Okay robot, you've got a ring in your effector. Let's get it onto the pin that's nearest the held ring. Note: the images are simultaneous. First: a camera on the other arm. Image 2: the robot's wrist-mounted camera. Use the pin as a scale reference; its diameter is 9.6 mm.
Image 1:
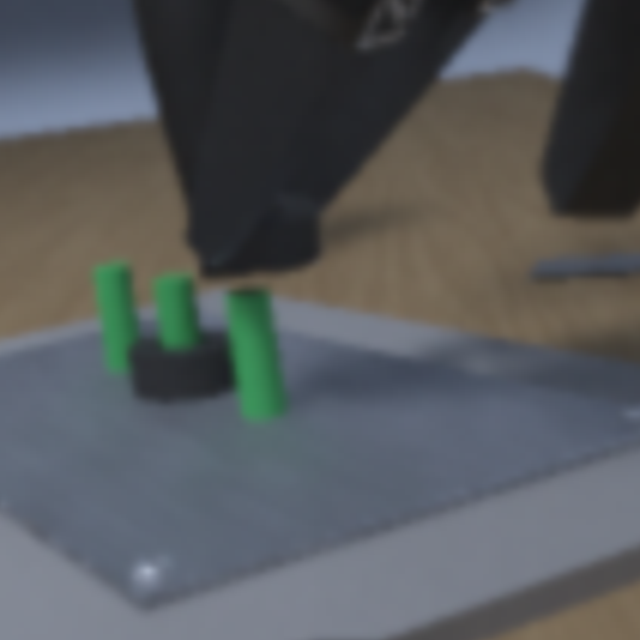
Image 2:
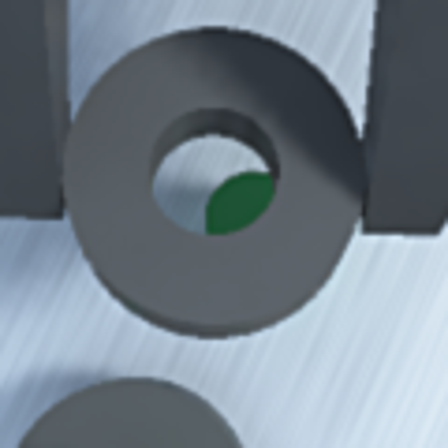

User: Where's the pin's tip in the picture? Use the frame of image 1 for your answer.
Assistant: (246, 291)

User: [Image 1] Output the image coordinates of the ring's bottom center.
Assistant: (258, 257)

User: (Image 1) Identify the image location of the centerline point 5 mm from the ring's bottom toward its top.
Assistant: (257, 234)

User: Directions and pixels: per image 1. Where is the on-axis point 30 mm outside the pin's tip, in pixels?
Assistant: (225, 151)

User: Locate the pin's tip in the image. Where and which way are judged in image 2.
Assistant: (253, 219)

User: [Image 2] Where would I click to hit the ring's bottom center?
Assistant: (213, 196)

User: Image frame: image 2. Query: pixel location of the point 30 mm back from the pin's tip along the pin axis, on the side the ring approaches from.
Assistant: (244, 199)

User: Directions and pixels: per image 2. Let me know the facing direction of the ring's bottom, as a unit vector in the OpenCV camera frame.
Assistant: [0.01, 0.34, 0.94]

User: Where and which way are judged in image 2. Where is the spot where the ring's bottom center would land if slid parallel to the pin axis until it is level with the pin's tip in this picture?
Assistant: (216, 200)

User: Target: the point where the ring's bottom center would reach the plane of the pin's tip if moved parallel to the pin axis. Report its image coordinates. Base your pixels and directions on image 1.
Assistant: (263, 287)

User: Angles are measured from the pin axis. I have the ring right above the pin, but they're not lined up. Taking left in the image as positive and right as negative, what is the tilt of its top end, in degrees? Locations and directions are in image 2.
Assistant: -3°

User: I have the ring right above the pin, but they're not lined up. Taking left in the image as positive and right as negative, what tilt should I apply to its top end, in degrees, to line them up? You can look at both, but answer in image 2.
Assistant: 3°

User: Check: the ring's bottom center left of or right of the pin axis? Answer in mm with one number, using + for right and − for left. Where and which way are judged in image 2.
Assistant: -4

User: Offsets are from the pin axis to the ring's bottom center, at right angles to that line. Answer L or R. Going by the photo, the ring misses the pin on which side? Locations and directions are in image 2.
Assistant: L

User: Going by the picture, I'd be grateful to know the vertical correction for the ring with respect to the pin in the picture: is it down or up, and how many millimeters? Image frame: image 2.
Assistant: Down, 2 mm

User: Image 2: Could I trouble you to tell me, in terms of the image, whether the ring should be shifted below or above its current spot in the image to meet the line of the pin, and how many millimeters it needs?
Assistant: Below, 2 mm

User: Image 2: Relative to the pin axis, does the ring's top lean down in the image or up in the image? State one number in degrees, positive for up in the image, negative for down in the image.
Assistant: 8

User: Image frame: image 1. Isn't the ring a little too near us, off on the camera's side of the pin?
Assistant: No
